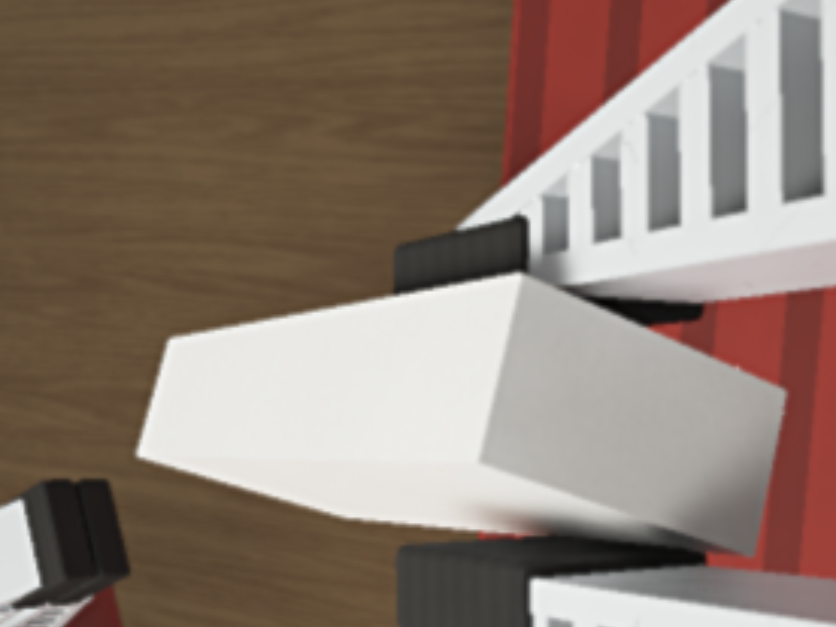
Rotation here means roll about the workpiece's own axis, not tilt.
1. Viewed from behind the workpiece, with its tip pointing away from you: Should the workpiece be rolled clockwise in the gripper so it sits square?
no
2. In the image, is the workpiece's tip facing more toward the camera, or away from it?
away
